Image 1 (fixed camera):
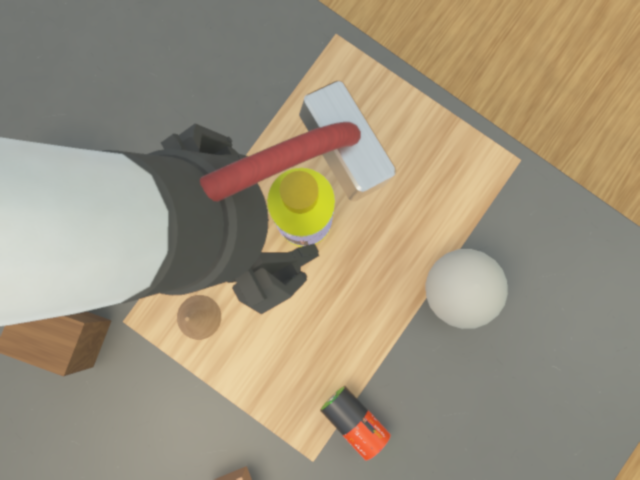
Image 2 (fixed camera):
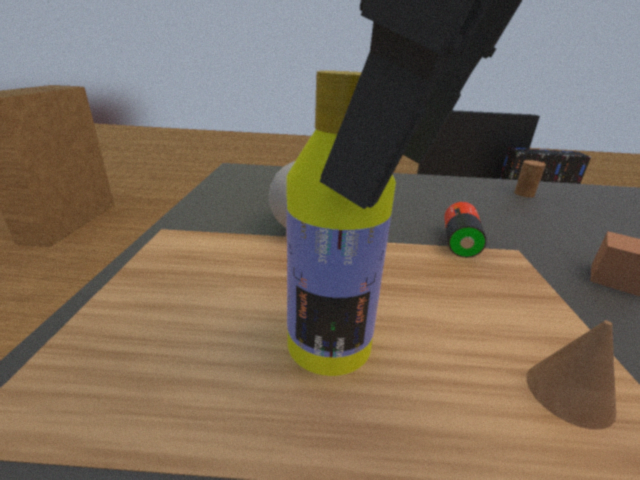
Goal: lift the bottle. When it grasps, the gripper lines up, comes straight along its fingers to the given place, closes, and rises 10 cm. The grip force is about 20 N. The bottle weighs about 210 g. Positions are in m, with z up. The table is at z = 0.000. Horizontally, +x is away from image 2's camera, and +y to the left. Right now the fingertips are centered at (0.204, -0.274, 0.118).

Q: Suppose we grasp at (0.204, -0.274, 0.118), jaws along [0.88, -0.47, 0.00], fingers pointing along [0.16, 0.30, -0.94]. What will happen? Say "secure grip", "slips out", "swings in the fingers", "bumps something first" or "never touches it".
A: slips out
